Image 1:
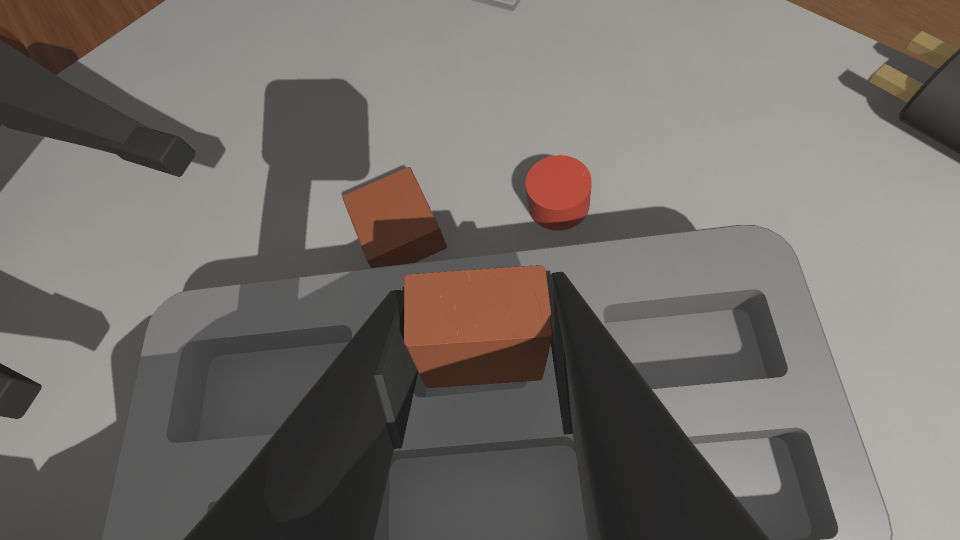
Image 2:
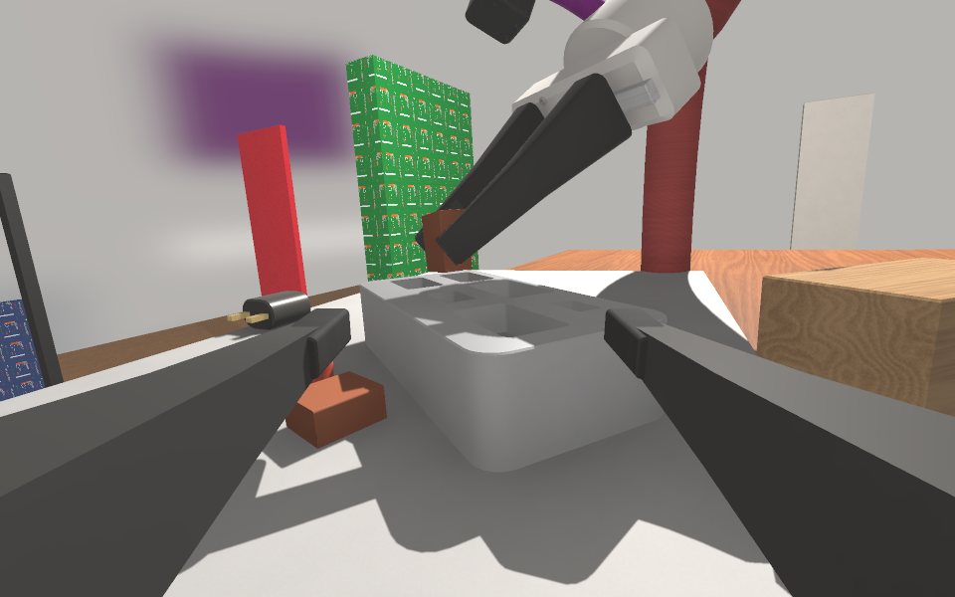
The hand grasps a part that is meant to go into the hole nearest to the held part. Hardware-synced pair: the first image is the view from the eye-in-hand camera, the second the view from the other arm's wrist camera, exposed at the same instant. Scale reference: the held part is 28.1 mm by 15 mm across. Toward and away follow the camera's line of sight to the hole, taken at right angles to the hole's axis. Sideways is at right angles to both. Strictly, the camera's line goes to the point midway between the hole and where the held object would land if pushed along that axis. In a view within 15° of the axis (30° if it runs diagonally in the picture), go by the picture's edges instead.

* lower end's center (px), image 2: (449, 270)
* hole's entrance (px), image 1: (468, 361)
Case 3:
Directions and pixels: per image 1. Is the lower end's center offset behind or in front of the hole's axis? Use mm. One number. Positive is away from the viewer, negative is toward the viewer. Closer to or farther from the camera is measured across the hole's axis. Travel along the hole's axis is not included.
-4.1
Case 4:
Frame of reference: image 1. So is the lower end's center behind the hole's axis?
no
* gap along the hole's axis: 12.9 mm
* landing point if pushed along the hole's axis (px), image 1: (488, 368)
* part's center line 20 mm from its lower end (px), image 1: (478, 323)
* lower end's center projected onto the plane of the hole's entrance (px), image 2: (450, 294)
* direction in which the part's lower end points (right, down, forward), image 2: [0.10, 0.99, 0.12]
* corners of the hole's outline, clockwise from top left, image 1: (413, 337), (521, 325), (528, 387), (413, 398)
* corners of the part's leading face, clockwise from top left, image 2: (427, 272), (452, 269), (473, 269), (445, 272)
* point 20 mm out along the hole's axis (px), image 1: (455, 337)
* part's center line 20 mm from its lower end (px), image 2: (445, 232)
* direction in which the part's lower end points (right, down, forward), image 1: [0.04, 0.45, 0.89]
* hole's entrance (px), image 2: (450, 296)
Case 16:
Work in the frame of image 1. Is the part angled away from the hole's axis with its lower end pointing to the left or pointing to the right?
left
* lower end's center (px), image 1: (482, 353)
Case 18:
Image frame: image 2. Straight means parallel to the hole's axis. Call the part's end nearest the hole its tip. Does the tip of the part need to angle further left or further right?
Further left
